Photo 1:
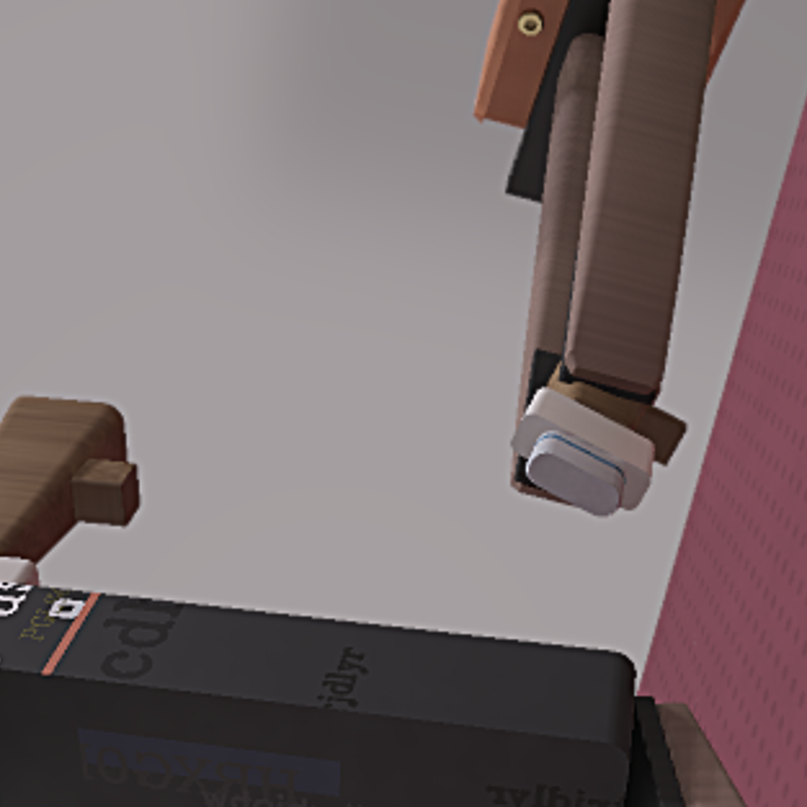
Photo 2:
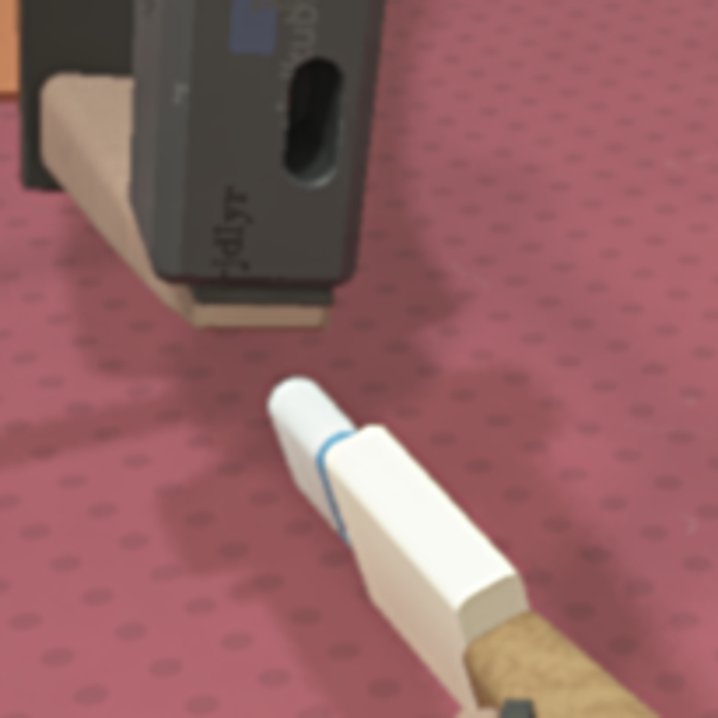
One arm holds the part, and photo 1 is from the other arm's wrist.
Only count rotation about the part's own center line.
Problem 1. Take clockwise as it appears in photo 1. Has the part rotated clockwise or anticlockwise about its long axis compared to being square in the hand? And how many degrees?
4 deg clockwise
